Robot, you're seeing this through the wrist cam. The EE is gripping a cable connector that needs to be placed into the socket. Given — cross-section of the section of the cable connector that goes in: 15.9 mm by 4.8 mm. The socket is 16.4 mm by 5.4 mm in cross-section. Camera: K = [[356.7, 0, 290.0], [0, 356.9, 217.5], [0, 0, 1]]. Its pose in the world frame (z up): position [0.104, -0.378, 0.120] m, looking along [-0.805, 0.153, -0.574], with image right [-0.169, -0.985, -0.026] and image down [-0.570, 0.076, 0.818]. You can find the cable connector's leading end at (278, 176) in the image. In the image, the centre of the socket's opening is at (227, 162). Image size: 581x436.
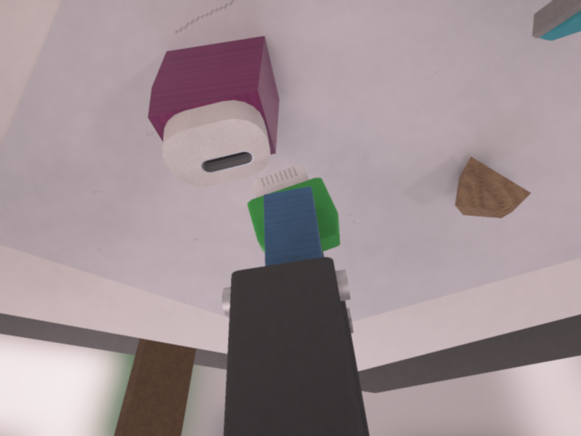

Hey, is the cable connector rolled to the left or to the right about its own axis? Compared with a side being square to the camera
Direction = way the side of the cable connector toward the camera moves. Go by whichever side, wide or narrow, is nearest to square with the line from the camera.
Right
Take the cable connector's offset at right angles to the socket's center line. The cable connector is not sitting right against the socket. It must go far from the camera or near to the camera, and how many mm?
Far from the camera, by 3.3 mm.
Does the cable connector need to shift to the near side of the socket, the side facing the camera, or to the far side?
far
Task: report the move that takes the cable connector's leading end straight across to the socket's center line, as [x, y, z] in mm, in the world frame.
[-0.8, 14.9, 2.8]
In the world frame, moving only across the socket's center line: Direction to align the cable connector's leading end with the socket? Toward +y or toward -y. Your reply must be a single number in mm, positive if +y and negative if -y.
14.9
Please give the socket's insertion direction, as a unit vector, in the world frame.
[0.00, 0.19, -0.98]
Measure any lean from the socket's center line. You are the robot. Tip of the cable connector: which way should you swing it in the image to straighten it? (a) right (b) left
a
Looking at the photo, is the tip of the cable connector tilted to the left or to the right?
To the left.
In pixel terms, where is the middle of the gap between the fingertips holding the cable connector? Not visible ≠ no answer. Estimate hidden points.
(295, 219)
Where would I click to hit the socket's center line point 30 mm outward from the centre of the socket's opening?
(233, 240)
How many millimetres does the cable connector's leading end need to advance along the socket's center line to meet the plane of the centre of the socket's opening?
12.1 mm
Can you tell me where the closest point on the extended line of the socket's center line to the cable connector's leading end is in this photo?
(229, 190)
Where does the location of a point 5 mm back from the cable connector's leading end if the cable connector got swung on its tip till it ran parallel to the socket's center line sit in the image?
(281, 189)
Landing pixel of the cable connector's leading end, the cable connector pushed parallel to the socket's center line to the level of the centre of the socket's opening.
(273, 148)
